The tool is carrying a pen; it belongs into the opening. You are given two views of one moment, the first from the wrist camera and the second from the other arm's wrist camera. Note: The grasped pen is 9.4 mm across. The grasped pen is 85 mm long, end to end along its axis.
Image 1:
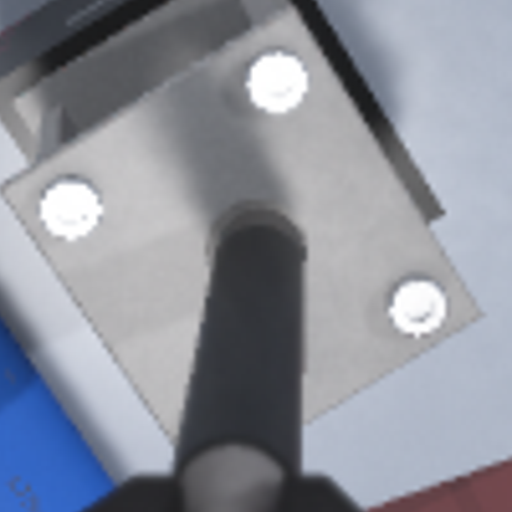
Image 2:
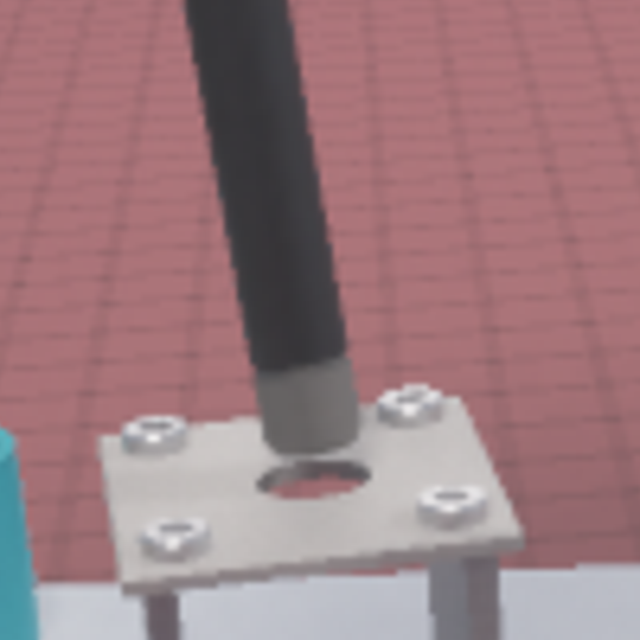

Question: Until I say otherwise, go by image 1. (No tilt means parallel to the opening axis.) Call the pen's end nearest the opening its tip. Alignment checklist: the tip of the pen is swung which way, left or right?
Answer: right
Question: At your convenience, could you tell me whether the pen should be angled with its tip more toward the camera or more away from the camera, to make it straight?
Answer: Toward
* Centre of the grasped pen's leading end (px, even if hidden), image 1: (261, 249)
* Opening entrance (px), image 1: (257, 248)
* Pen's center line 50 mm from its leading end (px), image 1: (244, 402)
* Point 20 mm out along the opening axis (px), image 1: (274, 307)
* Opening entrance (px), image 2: (313, 479)
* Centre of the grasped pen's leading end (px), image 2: (315, 446)
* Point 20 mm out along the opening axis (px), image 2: (293, 269)
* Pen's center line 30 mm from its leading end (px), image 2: (257, 122)
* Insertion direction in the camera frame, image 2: [0.07, 0.87, 0.48]
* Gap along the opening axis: 0.3 cm
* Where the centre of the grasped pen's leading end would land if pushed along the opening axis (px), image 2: (318, 476)
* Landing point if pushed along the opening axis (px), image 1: (258, 242)
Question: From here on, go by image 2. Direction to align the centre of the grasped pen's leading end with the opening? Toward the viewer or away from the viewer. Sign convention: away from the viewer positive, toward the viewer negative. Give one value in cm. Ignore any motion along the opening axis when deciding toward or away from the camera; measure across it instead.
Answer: -0.1
